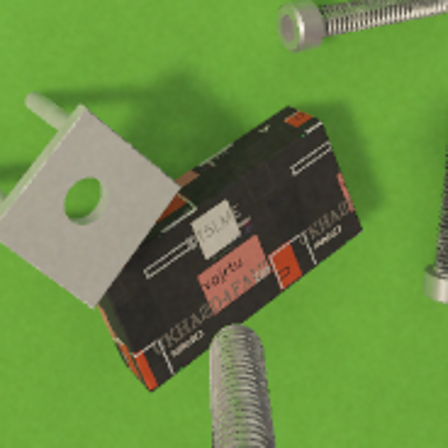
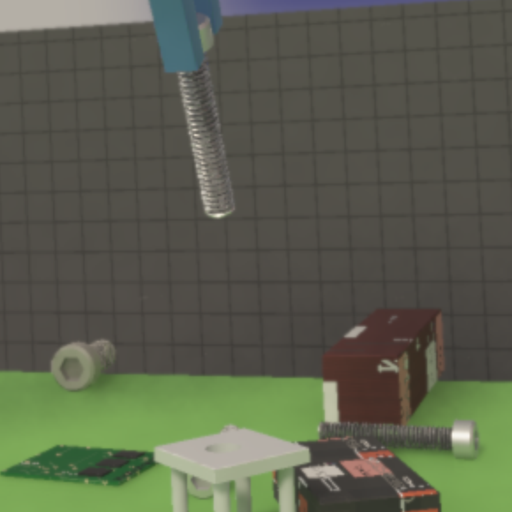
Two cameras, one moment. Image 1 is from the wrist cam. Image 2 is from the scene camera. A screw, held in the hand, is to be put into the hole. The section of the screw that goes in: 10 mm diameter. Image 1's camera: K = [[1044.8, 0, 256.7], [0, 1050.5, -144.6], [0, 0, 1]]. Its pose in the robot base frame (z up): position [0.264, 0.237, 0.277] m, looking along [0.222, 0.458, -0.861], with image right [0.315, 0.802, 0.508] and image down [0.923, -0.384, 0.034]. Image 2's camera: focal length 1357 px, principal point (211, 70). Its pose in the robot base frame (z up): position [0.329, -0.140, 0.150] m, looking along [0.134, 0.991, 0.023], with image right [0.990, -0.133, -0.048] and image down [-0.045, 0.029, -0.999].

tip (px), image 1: (236, 349)
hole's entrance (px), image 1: (86, 201)
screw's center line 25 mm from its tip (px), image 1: (242, 428)
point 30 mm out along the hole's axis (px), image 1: (136, 244)
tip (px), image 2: (220, 209)
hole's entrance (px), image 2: (223, 447)
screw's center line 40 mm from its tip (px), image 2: (198, 97)
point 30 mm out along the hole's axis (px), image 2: (218, 352)
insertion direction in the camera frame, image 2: [0.05, 1.00, -0.02]
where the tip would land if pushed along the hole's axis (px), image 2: (231, 448)
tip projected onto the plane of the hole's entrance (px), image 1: (84, 213)
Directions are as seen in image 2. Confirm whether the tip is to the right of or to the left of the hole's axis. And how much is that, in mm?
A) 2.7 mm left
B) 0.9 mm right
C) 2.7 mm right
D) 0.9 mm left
C
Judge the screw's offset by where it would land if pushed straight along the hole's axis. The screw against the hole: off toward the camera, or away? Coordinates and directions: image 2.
toward the camera
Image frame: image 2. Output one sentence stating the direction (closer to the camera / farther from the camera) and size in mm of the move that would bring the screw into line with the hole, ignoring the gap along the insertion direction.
Move it 1.2 mm farther from the camera.
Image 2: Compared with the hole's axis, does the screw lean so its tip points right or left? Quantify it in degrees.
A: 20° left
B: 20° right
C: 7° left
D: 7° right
D
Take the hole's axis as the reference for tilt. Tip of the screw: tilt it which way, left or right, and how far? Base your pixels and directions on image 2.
7° to the left
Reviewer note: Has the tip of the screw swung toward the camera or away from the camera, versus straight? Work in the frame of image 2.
The tip has swung 26° away from the camera.
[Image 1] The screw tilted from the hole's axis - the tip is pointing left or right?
right
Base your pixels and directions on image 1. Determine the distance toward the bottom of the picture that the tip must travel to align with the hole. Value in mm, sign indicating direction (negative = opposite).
-2.9
